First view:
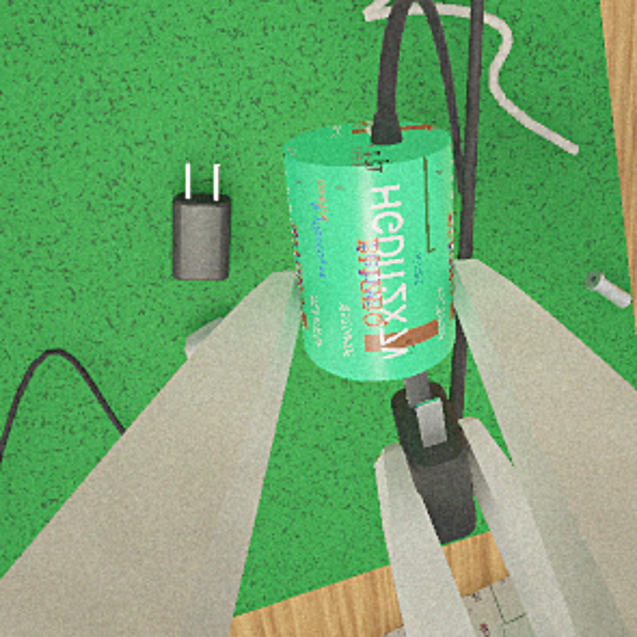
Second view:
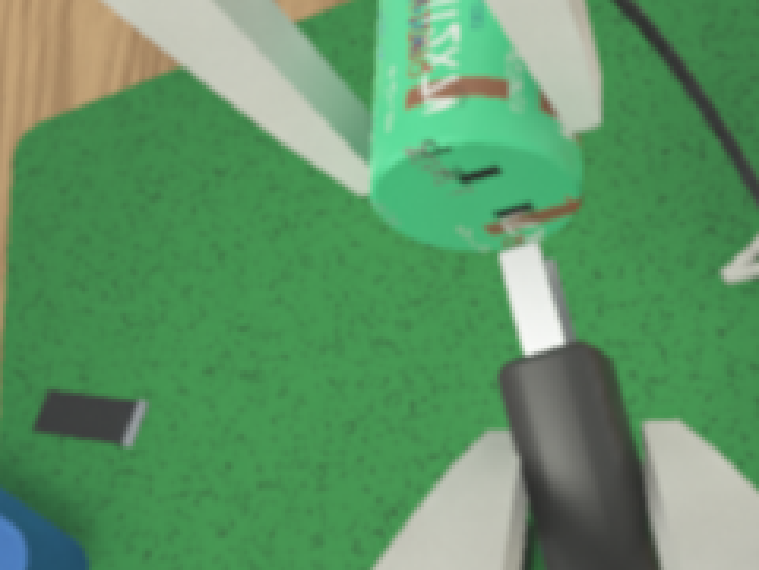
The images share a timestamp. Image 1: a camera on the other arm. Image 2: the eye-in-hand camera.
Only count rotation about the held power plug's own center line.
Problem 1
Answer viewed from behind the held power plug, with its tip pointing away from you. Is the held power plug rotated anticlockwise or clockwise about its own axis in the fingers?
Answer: Anticlockwise
